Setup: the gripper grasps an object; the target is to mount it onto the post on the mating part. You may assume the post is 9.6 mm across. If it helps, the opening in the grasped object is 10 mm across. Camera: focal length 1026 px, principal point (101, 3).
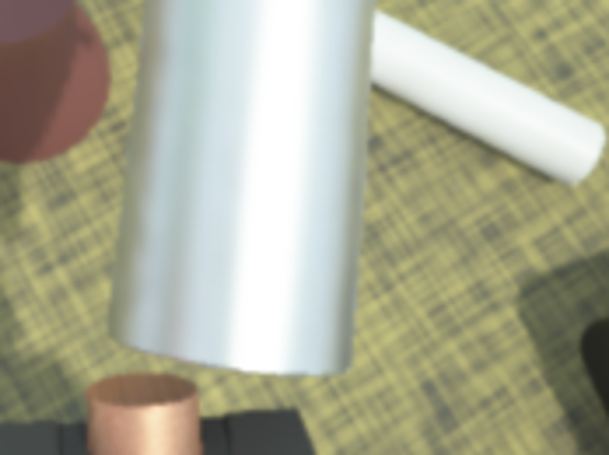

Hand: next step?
Tilt the object's back end 8 deg left and 7 deg toward the camera, pivoting on its leading end. Shift the object 7.4 mm left and 1.2 mm toward the camera. Then push it straight on.
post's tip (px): (142, 389)
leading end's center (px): (226, 350)
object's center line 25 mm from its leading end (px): (253, 65)
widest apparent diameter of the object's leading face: 247 px
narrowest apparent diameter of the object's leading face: 35 px
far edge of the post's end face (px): (143, 372)
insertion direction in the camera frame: [0.03, 1.00, -0.06]
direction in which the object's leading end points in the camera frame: [-0.12, 0.98, -0.18]
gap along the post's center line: 2.8 mm
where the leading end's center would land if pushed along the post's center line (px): (228, 383)
